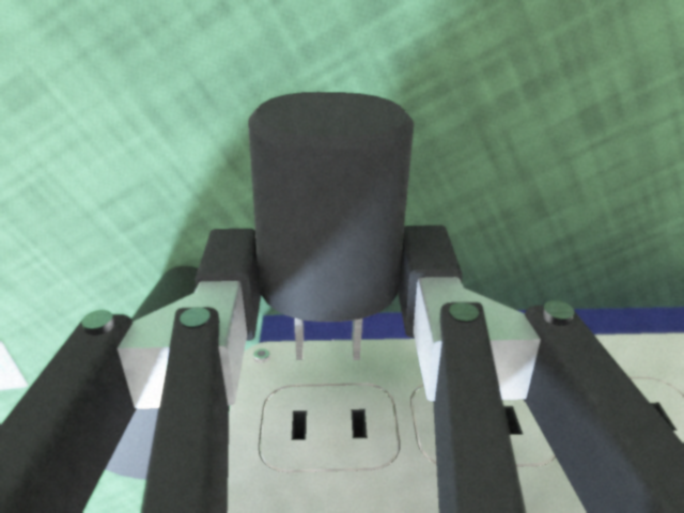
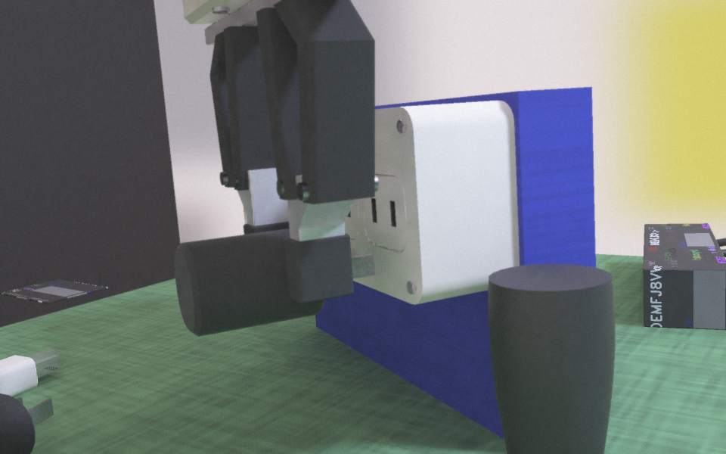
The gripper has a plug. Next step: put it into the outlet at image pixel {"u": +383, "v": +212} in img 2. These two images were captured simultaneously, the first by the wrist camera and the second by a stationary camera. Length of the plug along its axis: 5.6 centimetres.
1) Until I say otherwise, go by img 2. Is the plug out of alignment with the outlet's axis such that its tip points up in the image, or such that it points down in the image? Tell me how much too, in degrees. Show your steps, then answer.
Tip at (365, 261)
50 mm back along its center line: (204, 286)
If it were straight, that would be at (205, 287)
The difference has a component of 0.8 px up in the image
At about 3.56 px/mm, that's 0.8 / 3.56 = 0.2 mm
Its back end leans asin(0.2 / 50) = 0° that way
=> 0°
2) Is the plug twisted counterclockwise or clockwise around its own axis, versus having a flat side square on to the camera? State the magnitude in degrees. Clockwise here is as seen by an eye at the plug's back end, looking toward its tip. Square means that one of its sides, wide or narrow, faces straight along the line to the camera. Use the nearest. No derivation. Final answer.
12° clockwise
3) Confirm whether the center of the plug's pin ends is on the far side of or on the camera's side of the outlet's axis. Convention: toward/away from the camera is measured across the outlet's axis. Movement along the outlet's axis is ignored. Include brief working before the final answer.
Img 2: tip at (365, 261), outlet at (383, 212)
Img 1: tip at (327, 351), outlet at (329, 424)
Let g be the gap along the axis, d the offset away from img 2's camera, and s the offset downward in img 2
s ≈ 14.2 mm
In img 2 it looks 7.5 mm out along the axis: 0.89 g + 0.45 d - 0.02 s = 7.5
In img 1 it looks 0.1 mm across the axis (right is positive): 0.99 d - 0.17 s = 0.1
Solving: g = 7.5 mm, d = 2.5 mm
=> far side
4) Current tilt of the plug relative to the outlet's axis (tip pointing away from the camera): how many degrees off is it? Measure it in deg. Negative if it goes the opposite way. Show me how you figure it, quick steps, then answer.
If it were straight, the plug would be seen about 65° from end-on
It's seen about 67° from end-on
Its back end leans 67 - 65 = 2° away from the camera, so its tip points towards the camera
=> -2
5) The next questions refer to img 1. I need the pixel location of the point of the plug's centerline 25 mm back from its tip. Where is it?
(329, 259)
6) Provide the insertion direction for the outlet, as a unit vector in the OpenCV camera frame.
[0.00, 0.84, 0.55]
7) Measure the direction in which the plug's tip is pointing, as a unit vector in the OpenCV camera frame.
[-0.02, 0.84, 0.55]
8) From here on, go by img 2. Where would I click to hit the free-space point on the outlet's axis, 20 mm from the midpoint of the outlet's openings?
(324, 219)
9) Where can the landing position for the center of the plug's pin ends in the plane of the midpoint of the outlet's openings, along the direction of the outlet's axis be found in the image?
(386, 257)
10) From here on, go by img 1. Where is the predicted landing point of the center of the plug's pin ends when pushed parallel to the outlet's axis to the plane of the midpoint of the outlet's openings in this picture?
(328, 375)
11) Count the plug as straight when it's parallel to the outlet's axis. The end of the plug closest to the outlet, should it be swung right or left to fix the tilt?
It should be swung right.
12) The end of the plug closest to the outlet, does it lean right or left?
It leans left.
